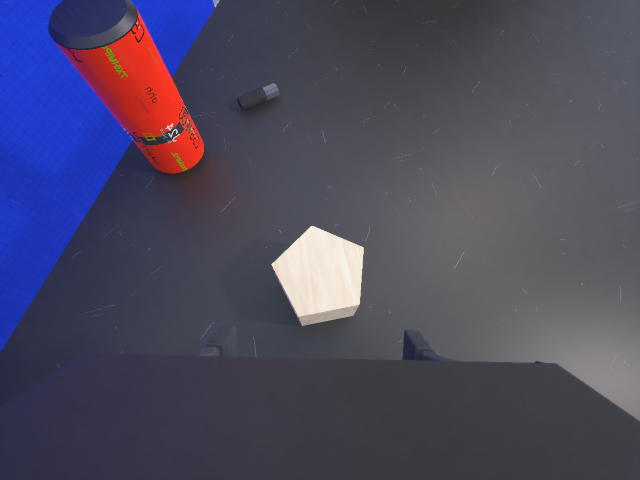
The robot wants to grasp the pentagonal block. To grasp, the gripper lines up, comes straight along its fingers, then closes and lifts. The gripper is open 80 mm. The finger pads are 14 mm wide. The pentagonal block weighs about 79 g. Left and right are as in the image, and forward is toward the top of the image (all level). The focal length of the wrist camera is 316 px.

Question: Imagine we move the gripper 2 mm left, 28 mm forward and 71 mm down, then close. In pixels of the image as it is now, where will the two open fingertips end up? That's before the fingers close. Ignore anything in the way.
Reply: [261, 311] and [372, 313]

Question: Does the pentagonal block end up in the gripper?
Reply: Yes
